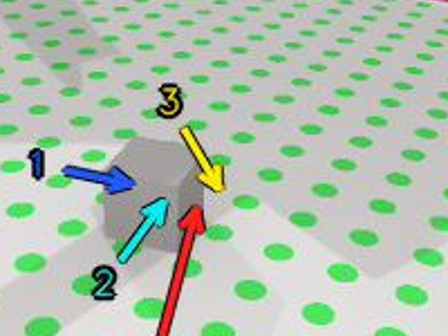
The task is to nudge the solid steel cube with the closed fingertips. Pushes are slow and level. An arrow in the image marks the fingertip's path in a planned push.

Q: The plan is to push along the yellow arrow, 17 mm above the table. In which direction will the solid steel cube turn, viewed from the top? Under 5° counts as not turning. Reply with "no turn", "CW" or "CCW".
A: CW
